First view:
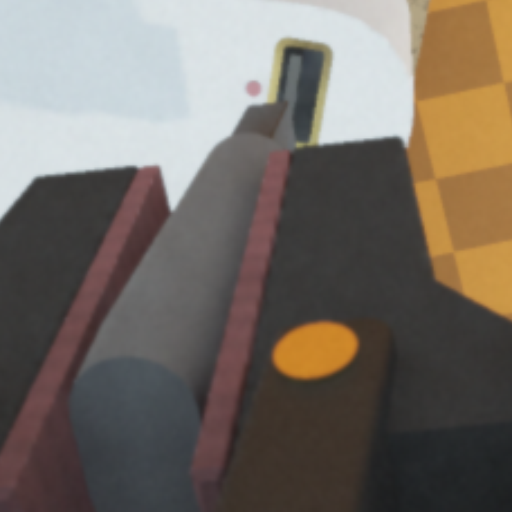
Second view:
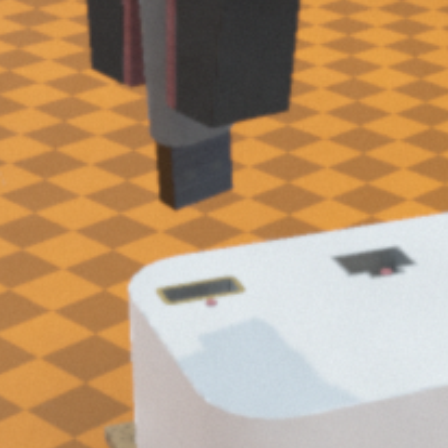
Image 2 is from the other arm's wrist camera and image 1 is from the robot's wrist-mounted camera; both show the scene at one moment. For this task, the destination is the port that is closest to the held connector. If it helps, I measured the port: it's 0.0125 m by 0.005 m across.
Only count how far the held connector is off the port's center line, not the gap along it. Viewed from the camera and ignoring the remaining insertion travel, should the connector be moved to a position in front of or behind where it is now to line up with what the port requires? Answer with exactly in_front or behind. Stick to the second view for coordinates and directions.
behind
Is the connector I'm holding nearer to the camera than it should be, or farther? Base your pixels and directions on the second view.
It's nearer than it should be.
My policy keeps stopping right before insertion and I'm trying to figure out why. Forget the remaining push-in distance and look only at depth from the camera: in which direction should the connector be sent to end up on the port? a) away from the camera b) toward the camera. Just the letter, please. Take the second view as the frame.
a
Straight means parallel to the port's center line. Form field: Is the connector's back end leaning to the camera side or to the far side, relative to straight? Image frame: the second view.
The back end leans 5° to the camera side.
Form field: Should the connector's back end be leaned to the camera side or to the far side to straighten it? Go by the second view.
The back end should be leaned 5° to the far side.
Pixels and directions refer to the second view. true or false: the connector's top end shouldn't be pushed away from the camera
false
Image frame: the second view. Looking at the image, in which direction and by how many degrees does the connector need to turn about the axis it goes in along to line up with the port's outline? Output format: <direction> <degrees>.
clockwise 18
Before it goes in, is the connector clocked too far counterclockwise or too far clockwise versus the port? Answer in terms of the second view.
counterclockwise
